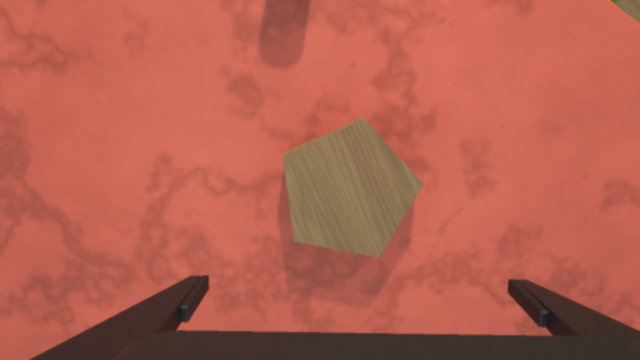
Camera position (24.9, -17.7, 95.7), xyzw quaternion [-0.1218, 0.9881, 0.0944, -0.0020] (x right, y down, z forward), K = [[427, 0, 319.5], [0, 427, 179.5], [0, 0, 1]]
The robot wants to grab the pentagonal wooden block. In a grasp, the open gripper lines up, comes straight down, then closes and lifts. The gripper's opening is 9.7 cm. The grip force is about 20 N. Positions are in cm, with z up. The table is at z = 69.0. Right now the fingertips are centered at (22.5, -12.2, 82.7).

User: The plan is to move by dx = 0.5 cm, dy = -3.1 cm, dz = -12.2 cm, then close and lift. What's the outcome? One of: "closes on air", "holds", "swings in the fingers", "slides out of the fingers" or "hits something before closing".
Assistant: slides out of the fingers

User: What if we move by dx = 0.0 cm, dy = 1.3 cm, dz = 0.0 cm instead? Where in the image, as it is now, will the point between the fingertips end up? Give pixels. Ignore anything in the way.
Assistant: (348, 320)

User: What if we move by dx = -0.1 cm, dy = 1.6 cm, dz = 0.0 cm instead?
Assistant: (347, 328)

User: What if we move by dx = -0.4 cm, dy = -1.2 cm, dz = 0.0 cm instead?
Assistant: (380, 253)

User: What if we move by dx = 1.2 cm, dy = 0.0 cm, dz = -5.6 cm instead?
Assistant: (323, 224)

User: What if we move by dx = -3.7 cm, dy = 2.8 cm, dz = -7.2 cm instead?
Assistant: (403, 290)

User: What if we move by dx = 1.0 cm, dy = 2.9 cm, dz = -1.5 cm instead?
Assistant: (309, 330)

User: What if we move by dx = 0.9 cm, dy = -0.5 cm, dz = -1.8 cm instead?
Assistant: (332, 245)
